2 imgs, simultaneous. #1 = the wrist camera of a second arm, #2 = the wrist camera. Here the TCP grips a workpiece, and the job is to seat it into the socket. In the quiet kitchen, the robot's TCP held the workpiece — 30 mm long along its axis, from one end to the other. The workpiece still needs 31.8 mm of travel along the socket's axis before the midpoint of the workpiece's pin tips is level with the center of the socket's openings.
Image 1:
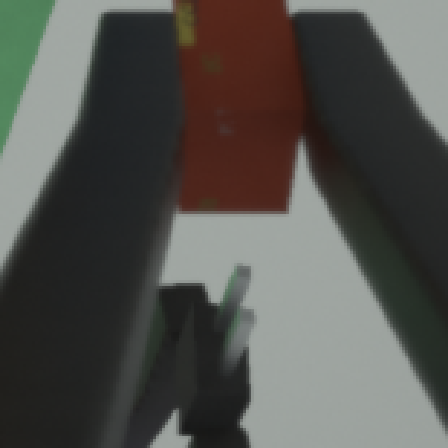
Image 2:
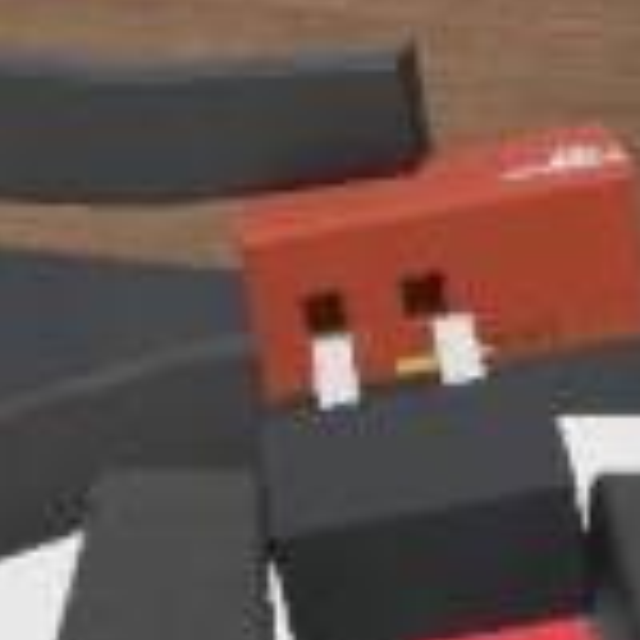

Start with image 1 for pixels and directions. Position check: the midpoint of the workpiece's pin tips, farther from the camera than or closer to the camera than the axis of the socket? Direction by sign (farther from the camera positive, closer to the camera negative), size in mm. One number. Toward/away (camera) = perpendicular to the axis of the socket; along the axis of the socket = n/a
1.9
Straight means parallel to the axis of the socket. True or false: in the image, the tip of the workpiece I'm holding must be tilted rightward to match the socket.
False
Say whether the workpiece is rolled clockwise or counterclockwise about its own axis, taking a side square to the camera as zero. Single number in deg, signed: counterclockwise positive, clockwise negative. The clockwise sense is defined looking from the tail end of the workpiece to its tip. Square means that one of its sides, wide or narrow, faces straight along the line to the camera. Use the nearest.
-23
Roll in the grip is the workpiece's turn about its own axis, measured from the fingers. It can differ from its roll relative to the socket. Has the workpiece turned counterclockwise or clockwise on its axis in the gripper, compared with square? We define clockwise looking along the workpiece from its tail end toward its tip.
counterclockwise
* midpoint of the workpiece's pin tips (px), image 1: (245, 293)
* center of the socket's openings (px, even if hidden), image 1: (223, 160)
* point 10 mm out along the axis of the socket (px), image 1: (219, 208)
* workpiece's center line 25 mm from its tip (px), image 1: (208, 377)
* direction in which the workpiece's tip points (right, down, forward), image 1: [0.18, -0.71, -0.68]
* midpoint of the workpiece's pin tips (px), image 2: (393, 345)
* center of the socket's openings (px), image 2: (373, 307)
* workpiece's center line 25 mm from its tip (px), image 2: (426, 532)
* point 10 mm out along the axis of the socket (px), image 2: (378, 340)
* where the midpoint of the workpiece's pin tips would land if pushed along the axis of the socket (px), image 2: (375, 238)
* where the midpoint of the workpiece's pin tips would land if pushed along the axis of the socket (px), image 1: (263, 154)
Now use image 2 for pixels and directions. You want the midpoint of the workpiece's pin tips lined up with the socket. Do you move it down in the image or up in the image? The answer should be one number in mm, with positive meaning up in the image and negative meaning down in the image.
-5.5
